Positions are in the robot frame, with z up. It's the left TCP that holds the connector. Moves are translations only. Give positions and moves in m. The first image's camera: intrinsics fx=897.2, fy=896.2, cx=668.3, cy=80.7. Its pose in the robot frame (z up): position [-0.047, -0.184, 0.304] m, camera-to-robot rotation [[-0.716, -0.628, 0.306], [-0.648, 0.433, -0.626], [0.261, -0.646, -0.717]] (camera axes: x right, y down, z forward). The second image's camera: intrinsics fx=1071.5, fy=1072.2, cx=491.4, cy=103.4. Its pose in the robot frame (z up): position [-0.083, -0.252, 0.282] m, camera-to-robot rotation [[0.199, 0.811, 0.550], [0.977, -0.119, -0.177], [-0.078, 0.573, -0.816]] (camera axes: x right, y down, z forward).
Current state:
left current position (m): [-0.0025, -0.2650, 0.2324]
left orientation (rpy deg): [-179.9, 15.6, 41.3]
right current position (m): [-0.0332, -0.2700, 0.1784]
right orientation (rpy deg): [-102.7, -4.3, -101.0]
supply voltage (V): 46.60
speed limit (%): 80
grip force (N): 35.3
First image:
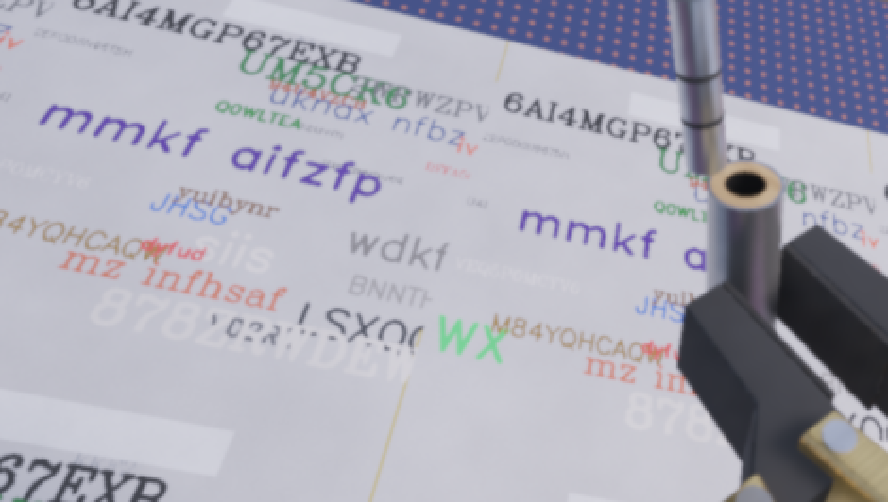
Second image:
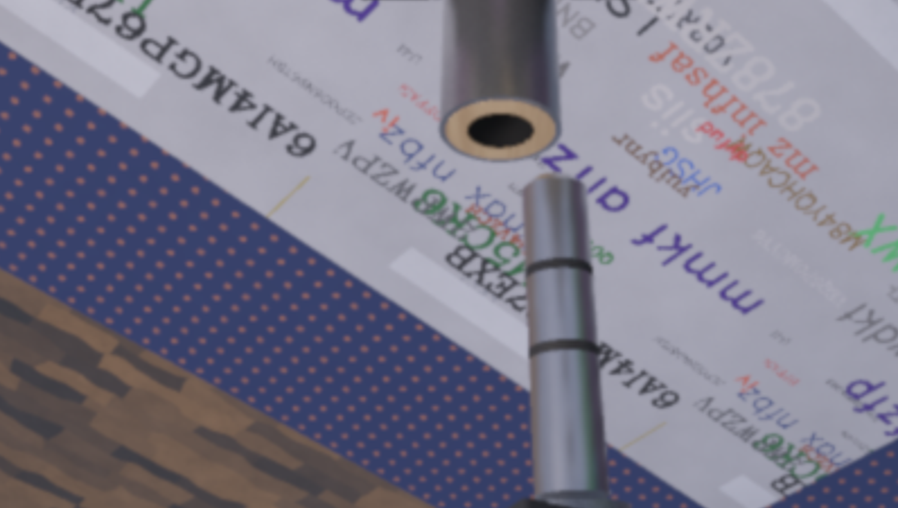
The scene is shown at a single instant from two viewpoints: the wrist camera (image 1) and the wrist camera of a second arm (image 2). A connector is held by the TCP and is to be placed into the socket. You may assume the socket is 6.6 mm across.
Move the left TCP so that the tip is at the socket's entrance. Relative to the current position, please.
[-0.0052, -0.0044, -0.0022]
